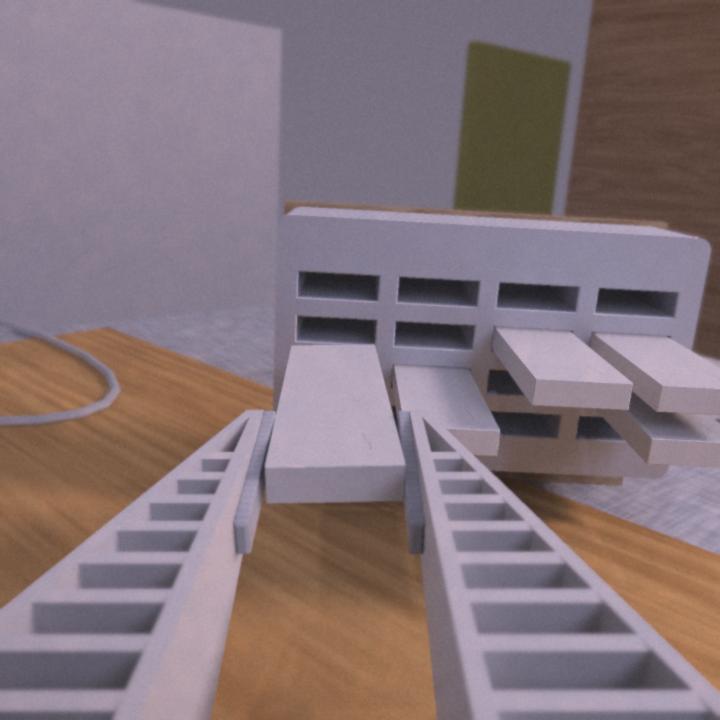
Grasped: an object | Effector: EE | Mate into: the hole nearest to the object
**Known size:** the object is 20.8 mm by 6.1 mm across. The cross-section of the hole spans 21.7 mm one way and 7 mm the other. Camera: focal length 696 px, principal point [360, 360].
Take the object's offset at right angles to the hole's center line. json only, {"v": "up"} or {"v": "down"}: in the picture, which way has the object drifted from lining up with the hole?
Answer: {"v": "down"}
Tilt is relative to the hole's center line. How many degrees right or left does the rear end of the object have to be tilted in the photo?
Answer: 2° left.
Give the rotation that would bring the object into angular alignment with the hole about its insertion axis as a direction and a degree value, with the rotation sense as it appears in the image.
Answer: clockwise 3 deg
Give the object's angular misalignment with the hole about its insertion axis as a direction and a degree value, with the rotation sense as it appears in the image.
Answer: anticlockwise 3 deg
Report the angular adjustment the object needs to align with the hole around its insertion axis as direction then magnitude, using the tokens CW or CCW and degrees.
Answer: CW 3
